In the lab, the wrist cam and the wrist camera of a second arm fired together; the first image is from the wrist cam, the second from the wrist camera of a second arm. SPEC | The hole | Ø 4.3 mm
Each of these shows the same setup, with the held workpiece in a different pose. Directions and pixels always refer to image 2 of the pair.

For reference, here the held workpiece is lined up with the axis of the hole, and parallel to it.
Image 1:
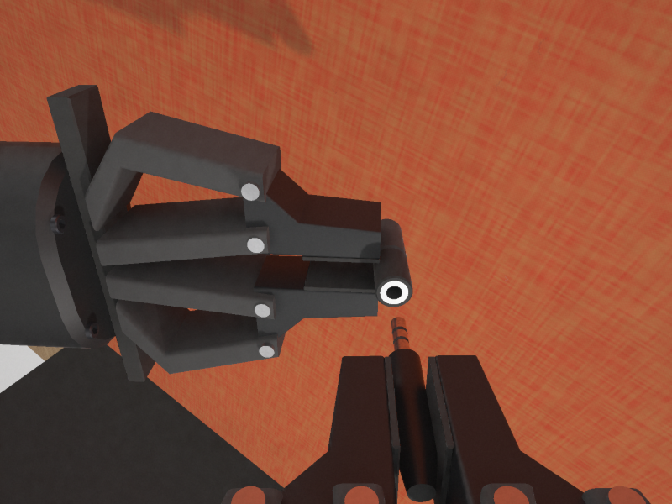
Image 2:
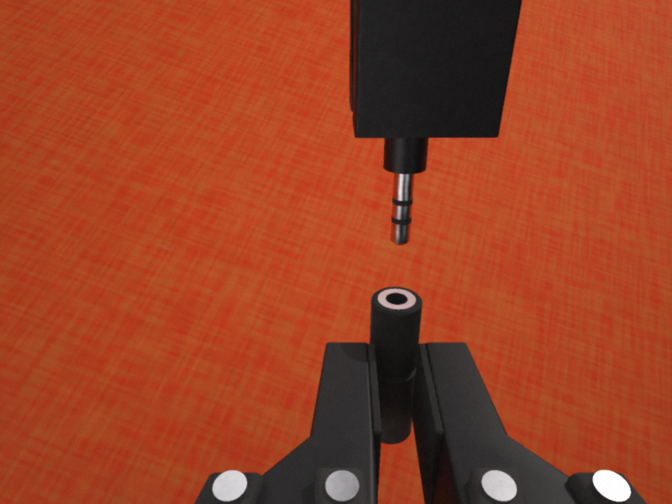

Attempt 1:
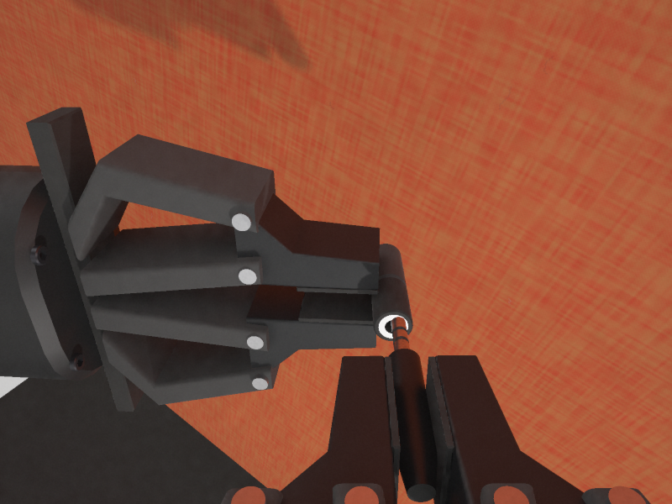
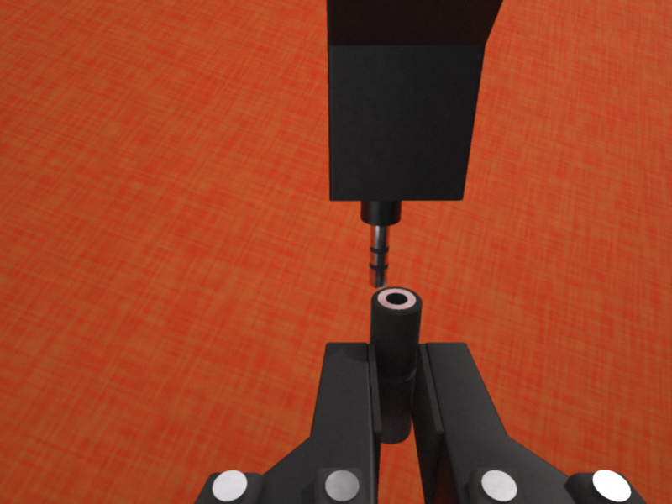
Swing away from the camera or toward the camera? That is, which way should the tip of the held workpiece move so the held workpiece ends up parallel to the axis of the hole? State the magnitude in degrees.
0°
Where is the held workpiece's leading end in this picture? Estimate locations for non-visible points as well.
[377, 285]
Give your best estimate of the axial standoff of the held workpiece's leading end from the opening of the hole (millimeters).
2.6
